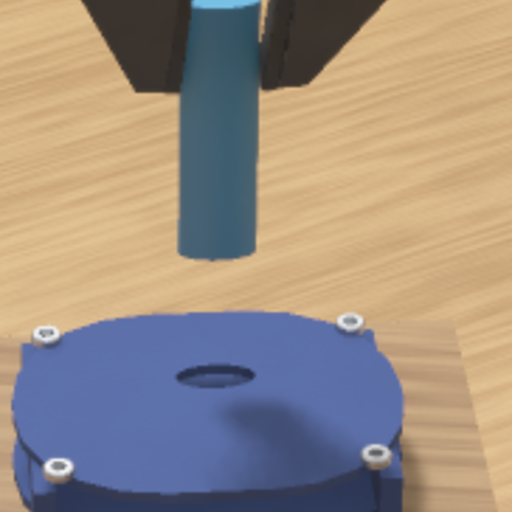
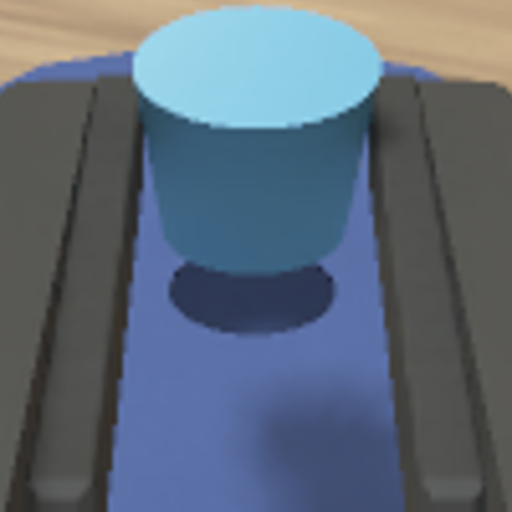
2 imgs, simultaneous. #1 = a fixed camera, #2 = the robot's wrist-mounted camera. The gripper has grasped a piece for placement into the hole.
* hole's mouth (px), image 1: (215, 376)
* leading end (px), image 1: (217, 250)
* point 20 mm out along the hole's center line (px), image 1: (216, 254)
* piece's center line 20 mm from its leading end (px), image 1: (218, 123)
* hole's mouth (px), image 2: (252, 290)
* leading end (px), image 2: (253, 228)
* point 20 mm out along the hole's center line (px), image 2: (251, 243)
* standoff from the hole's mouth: 2.01 cm
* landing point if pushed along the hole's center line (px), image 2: (254, 276)
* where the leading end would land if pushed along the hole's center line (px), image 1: (215, 372)
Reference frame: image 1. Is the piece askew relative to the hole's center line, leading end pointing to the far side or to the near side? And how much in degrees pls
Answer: near side, 1 degree
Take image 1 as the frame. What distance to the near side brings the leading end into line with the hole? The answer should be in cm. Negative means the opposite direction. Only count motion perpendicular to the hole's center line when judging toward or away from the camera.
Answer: 0.09
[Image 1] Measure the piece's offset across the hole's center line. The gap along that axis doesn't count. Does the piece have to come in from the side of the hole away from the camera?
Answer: Yes
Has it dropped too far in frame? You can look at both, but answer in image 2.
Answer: No
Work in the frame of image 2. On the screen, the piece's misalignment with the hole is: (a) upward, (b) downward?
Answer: (a) upward
